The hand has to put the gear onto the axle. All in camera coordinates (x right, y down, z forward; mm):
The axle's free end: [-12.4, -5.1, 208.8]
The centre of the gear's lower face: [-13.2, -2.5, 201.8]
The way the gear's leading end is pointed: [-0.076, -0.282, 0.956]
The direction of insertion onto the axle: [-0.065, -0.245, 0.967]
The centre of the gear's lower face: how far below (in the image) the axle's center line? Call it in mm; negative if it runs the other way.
0.8

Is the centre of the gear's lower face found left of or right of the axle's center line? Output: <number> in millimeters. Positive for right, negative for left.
-1.3

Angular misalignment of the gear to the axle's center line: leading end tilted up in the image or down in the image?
Up

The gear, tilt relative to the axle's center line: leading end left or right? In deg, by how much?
1° left
